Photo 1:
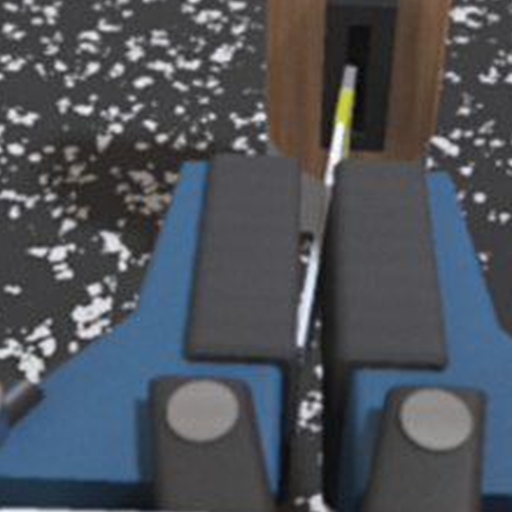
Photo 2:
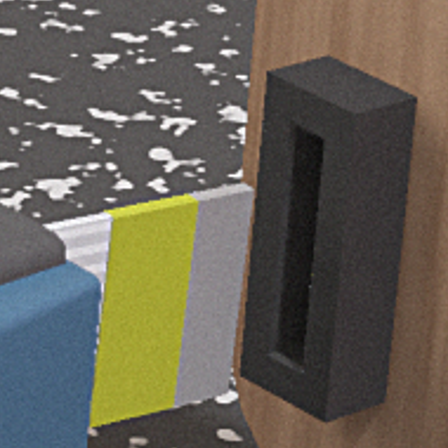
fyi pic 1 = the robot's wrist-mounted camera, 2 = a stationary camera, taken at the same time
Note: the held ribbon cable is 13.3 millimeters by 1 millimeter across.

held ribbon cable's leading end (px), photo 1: x=346, y=117
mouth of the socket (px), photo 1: x=356, y=82
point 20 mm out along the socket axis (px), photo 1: x=353, y=205
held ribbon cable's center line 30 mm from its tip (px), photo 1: x=308, y=323
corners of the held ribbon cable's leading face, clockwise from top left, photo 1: x=346, y=66, x=355, y=67, x=346, y=164, x=337, y=163
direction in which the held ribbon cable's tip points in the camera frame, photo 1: [0.14, -0.59, 0.80]
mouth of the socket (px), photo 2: x=296, y=248
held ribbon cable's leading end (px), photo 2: x=235, y=289
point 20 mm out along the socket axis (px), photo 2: x=33, y=329
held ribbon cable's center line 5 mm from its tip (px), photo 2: x=167, y=304
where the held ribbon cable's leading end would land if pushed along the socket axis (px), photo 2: x=282, y=274
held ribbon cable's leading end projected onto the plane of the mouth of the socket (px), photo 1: x=347, y=96
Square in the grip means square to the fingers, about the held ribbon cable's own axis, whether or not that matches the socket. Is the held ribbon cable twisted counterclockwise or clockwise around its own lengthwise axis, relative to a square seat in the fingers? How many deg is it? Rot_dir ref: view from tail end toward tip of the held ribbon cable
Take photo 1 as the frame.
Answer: 0 degrees
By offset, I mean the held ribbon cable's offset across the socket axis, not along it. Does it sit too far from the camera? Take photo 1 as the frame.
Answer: Yes.
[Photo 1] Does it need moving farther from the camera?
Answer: No.
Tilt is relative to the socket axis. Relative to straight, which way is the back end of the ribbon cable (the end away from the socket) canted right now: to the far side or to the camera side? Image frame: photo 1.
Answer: Camera side
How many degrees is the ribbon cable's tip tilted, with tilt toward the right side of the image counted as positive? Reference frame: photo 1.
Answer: 5°
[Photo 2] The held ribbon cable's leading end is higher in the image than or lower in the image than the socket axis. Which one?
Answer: lower
